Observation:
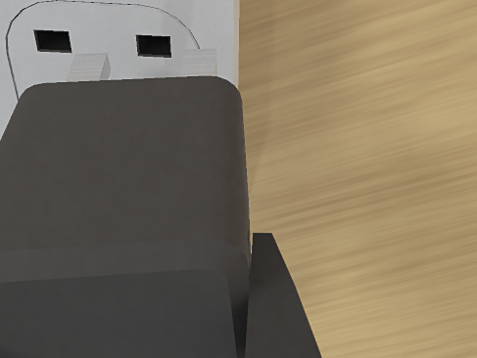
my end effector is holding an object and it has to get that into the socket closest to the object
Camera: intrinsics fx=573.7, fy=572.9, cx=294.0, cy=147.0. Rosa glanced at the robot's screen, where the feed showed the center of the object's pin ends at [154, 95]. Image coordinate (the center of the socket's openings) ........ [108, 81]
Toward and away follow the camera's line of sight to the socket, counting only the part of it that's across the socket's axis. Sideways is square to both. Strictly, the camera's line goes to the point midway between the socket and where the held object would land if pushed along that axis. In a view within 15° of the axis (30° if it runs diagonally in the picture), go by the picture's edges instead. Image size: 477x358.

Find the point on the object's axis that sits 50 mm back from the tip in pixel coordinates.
[125, 287]
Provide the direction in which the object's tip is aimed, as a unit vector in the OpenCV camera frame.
[-0.09, -0.66, 0.75]
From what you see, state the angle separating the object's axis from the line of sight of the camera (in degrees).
37°
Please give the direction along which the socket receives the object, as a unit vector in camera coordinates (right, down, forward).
[-0.03, -0.57, 0.82]
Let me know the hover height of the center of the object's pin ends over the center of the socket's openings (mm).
8.8 mm
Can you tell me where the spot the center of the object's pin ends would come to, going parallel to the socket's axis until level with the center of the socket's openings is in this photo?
[161, 76]
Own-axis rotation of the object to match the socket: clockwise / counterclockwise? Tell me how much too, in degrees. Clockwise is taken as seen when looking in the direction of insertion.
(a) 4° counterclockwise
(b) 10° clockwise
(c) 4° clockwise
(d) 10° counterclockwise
c
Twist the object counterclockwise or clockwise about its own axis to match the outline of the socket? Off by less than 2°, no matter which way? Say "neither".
clockwise
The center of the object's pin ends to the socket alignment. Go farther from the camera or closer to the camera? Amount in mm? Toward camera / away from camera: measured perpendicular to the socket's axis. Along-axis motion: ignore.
farther, 6.8 mm
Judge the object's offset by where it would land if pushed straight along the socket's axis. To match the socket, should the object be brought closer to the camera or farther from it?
Farther
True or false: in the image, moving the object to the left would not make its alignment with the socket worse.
True
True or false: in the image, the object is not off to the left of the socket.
True
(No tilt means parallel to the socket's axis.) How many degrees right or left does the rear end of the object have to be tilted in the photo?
6° left.
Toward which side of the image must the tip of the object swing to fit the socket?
Right
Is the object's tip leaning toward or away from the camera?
It's leaning toward the camera.
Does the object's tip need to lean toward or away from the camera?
It needs to lean away from the camera.
